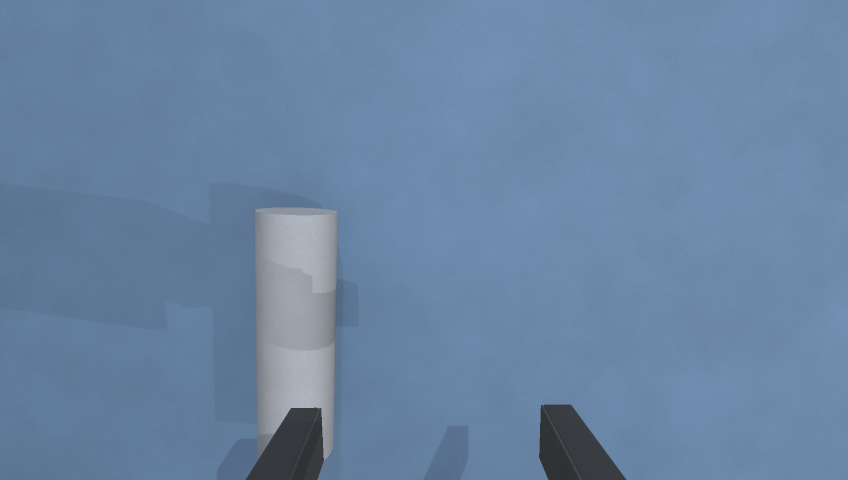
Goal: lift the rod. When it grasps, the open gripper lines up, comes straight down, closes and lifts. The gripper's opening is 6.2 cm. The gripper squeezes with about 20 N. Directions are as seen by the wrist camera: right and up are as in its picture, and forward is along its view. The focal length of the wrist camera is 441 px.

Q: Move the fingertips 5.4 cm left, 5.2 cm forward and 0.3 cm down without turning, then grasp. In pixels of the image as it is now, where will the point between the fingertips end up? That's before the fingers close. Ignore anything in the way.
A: (296, 384)

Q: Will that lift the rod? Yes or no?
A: Yes

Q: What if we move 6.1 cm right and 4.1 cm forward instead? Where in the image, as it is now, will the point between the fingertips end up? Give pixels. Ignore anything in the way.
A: (589, 385)

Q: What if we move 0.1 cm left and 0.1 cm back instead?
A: (426, 434)

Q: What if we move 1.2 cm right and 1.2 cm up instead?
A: (472, 390)
